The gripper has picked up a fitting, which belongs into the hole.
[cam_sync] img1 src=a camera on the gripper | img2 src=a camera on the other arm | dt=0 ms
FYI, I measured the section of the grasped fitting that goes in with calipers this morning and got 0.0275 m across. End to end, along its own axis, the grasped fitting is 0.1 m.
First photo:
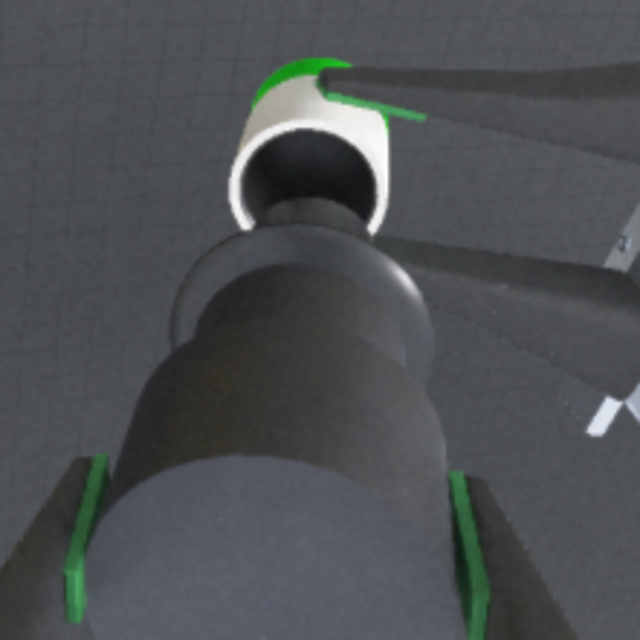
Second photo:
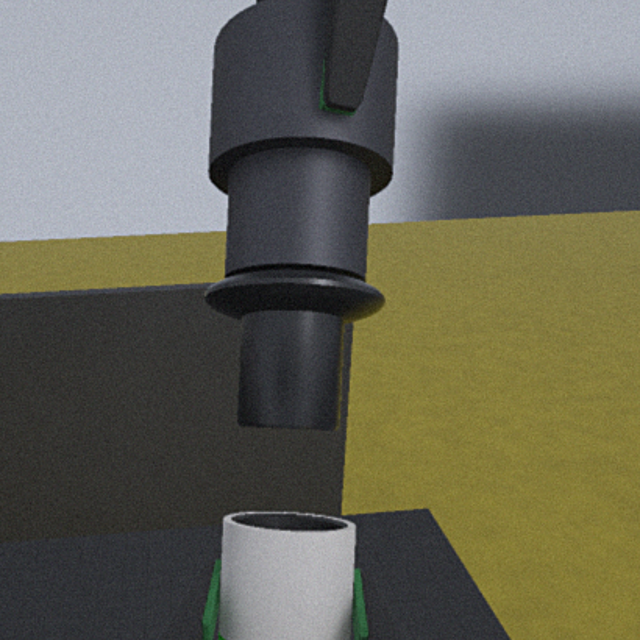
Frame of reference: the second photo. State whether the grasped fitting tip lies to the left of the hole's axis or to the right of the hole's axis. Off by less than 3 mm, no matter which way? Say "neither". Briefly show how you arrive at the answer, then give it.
Leading end at [287, 428], hole at [288, 521]
Gap along the axis ≈ 25.3 mm
Pushed straight in, it lands at [283, 522]
Its miss has a component of 5.5 px left
Scale that way ≈ 3.71 px/mm
Offset = 5.5 / 3.71 = 1.5 mm
=> neither
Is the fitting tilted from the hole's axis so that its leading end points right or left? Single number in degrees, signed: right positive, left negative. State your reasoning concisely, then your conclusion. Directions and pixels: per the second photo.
Leading end at [287, 428]
50 mm back along its center line: [296, 243]
If it were straight, that would be at [295, 243]
The difference has a component of 0.3 px right
At about 3.73 px/mm, that's 0.3 / 3.73 = 0.1 mm
Its rear end leans asin(0.1 / 50) = 0° that way
=> 0
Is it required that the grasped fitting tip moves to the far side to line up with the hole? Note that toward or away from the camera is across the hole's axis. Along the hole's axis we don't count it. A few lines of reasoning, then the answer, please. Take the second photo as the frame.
The second photo: leading end at [287, 428], hole at [288, 521]
The first photo: leading end at [310, 254], hole at [307, 193]
Let g be the gap along the axis, d the offset away from the second photo's camera, and s the offset to the right in the second photo
s ≈ -1.5 mm
In the second photo it looks 24.6 mm out along the axis: 0.99 g + 0.15 d = 24.6
In the first photo it looks 2.5 mm across the axis (right is positive): -0.98 d + 0.22 s = 2.5
Solving: g = 25.3 mm, d = -2.9 mm
=> Yes
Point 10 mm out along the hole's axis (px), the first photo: [304, 212]
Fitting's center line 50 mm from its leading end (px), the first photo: [293, 391]
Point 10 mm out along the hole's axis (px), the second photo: [290, 484]
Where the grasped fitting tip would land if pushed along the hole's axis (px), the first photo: [317, 203]
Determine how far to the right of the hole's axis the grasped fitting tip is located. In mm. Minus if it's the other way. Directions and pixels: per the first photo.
2.5
